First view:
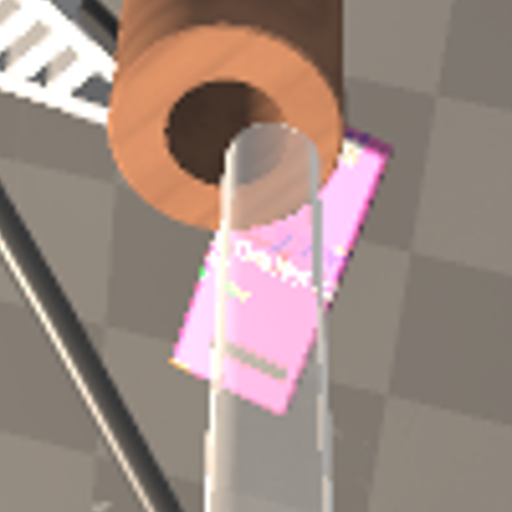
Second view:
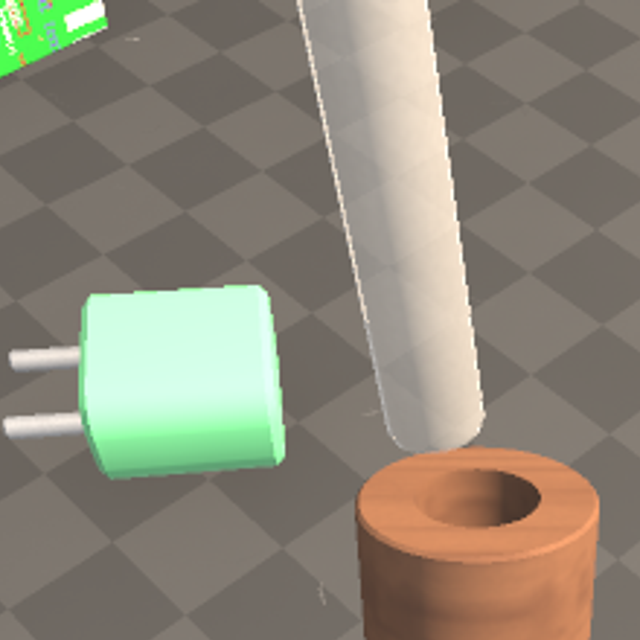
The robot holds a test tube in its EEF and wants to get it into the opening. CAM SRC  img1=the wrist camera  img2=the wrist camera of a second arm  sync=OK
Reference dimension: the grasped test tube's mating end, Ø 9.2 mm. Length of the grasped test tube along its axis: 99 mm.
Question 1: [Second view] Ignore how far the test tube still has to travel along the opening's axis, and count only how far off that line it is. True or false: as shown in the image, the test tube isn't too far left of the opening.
False

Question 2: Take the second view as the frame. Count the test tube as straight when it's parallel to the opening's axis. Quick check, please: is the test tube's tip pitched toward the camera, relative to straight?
No

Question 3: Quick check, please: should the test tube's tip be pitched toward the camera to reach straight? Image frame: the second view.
Yes

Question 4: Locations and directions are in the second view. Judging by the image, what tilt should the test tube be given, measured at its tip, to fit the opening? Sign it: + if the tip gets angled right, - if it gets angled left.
-7°

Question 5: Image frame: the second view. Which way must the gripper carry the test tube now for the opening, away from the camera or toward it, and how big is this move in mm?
Toward the camera, 3 mm.

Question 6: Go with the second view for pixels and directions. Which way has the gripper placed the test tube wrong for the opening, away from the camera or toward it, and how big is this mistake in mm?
Away from the camera, 3 mm.
